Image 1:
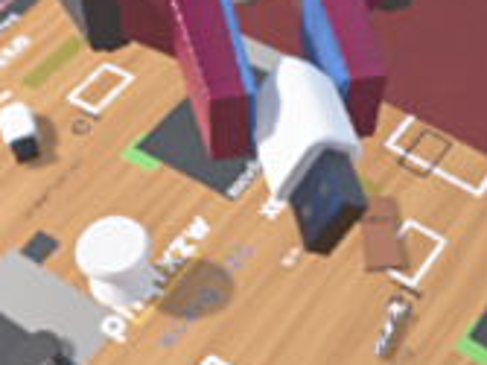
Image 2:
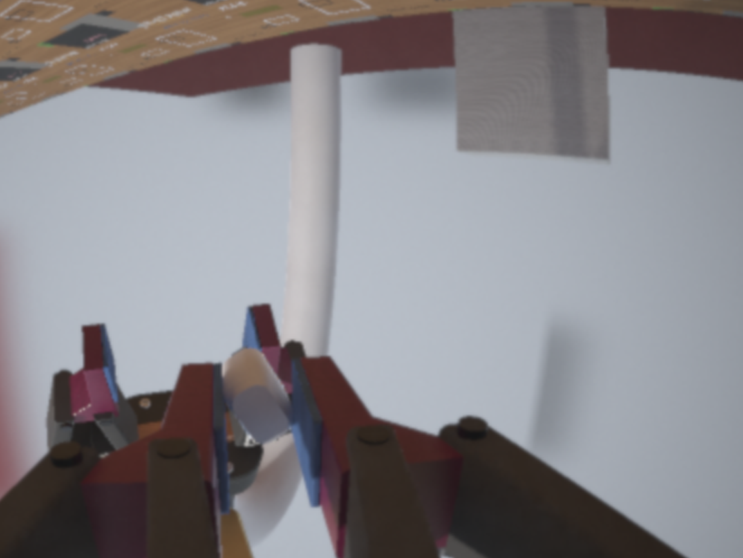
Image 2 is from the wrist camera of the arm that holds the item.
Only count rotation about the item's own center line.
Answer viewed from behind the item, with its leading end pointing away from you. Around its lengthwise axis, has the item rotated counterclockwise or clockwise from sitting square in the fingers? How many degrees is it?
30 degrees counterclockwise
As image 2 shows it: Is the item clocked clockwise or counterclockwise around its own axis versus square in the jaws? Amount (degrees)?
30 degrees counterclockwise
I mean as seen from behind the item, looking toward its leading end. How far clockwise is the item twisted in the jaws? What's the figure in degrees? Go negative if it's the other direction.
-30
